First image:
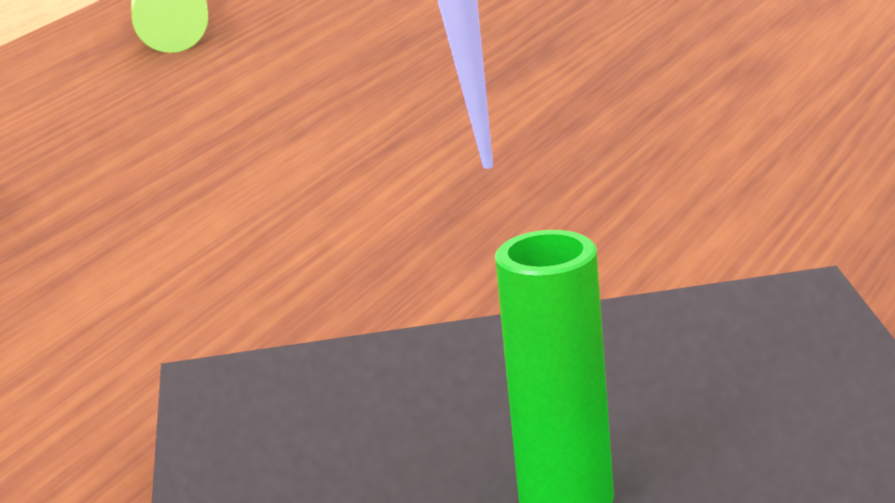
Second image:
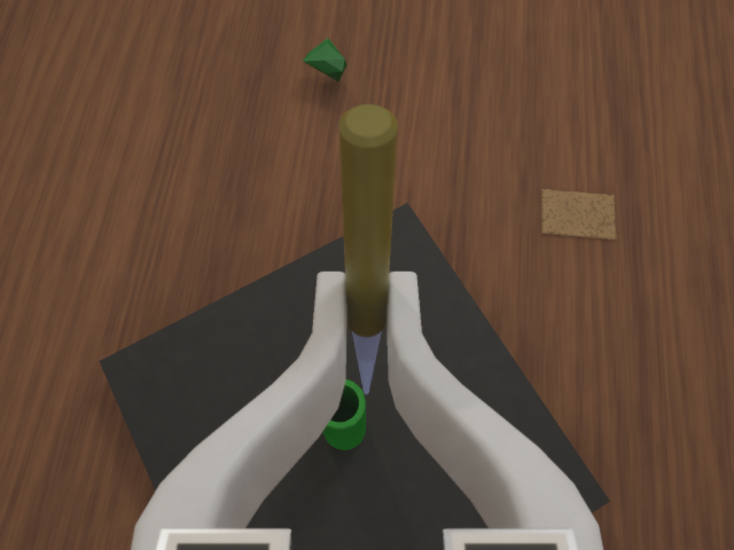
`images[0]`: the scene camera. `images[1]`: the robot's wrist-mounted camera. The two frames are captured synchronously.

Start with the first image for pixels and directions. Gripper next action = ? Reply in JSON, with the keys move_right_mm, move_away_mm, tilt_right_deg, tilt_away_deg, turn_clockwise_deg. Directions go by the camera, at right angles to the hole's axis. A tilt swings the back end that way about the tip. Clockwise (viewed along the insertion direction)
{"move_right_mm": 6.9, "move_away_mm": -2.5, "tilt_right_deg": 4, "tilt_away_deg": 9, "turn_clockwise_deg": 0}
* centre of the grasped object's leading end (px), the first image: (488, 165)
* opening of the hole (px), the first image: (545, 250)
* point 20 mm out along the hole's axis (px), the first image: (534, 117)
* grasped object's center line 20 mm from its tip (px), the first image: (464, 38)
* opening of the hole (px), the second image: (339, 403)
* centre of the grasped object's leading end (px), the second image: (366, 392)
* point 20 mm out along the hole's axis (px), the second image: (337, 386)
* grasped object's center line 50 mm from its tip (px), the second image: (367, 294)
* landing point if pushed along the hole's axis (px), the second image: (366, 401)
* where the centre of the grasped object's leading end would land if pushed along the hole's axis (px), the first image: (496, 246)
